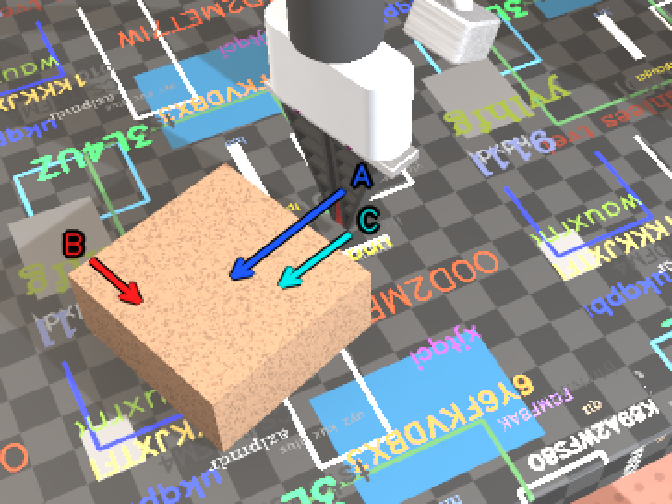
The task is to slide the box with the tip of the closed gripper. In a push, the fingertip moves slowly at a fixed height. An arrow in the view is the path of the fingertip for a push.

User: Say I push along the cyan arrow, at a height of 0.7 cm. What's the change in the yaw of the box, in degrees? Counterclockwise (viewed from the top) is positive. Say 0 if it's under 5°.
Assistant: 0
